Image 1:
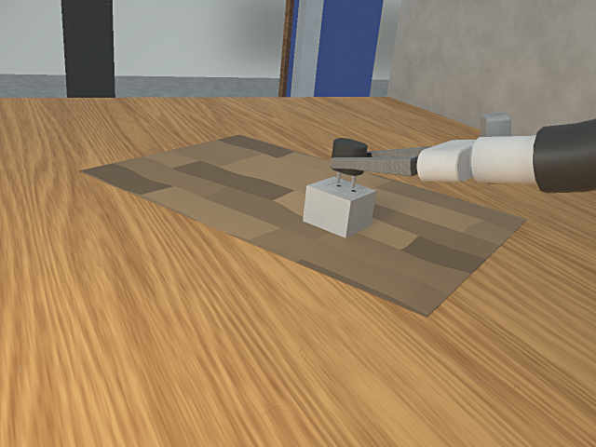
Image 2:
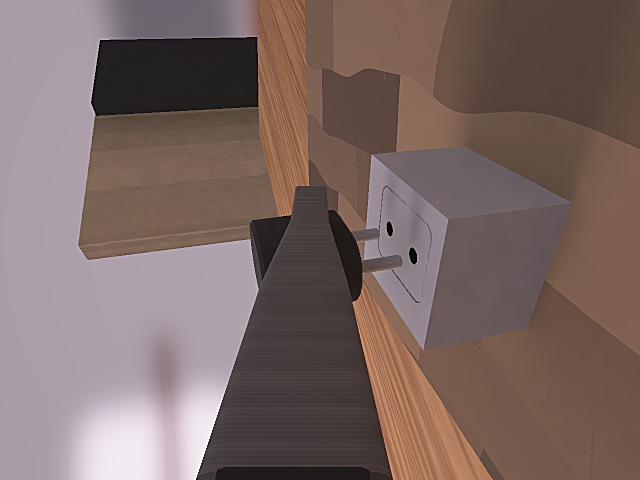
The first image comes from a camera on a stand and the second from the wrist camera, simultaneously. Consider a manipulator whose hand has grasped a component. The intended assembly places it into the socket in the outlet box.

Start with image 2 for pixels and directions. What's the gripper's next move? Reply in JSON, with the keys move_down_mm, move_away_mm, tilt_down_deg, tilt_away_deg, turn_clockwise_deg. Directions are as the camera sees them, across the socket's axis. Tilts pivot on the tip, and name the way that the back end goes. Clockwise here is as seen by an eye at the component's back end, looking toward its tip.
{"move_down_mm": -1.0, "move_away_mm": -1.9, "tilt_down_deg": -1, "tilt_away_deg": 0, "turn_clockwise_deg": 0}
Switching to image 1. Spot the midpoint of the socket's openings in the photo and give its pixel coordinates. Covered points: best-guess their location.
[346, 188]
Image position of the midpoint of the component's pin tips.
[344, 185]
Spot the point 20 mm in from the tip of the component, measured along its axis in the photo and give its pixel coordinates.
[347, 167]
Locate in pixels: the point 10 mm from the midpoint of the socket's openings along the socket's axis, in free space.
[347, 179]
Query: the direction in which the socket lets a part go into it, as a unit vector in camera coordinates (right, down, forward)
[-0.10, 0.91, 0.39]
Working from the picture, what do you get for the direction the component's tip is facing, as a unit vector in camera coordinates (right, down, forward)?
[-0.09, 0.91, 0.40]
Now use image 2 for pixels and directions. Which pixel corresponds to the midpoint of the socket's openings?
[400, 241]
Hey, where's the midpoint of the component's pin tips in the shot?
[388, 246]
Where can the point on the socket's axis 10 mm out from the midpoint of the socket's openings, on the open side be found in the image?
[373, 245]
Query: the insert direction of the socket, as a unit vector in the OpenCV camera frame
[0.97, -0.13, 0.22]
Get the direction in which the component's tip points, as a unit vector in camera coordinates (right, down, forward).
[0.97, -0.14, 0.21]
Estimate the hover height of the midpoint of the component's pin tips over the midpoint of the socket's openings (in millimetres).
4.0 mm
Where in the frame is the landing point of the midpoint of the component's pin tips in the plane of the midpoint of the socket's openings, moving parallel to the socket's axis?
[398, 244]
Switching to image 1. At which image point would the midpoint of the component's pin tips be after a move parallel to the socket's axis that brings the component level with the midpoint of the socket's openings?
[344, 188]
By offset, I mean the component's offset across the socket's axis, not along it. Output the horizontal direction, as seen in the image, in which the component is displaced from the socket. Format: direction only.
left
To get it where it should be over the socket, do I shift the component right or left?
right
